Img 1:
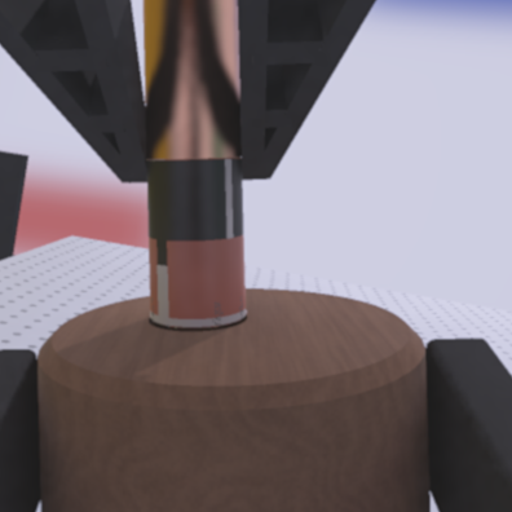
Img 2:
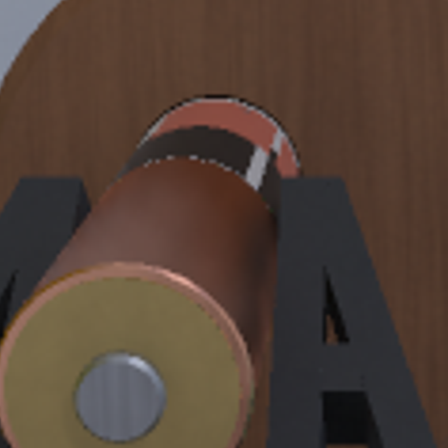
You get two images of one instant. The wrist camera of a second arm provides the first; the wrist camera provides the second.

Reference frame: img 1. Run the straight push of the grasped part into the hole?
Yes. It's lined up and straight, so push it straight in.
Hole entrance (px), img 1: (198, 318)
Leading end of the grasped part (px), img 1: (198, 316)
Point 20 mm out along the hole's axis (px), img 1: (194, 184)
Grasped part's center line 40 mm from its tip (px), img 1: (191, 50)
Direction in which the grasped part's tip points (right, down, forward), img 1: [0.03, 1.00, -0.02]
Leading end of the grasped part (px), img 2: (217, 178)
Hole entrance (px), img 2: (216, 178)
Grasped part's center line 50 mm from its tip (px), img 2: (122, 392)
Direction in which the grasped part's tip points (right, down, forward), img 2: [0.00, -0.13, 0.99]
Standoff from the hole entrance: 0.2 mm
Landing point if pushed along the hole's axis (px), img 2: (217, 177)
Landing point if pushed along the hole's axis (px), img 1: (198, 318)

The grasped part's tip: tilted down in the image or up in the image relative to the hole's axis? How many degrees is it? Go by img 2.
0°
